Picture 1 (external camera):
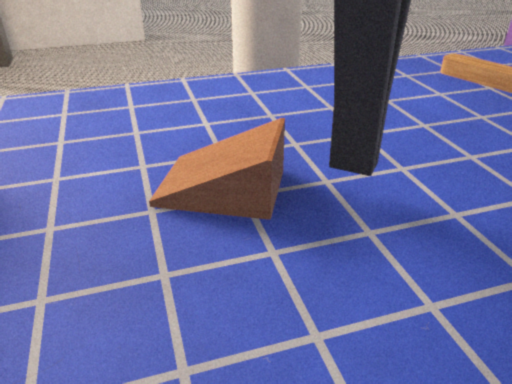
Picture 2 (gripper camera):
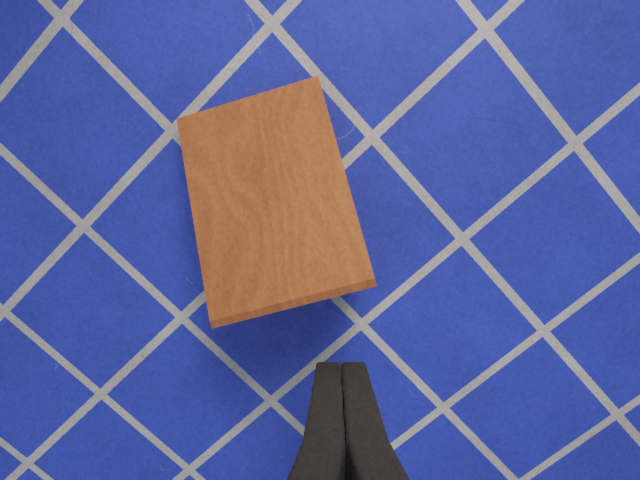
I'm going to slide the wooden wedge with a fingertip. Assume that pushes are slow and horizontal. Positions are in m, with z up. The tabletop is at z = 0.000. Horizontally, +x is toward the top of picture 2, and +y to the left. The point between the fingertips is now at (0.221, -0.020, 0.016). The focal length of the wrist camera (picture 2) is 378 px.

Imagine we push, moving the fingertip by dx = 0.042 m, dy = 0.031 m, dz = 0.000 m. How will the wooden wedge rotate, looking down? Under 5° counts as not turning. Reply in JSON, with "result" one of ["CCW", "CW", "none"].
{"result": "CW"}
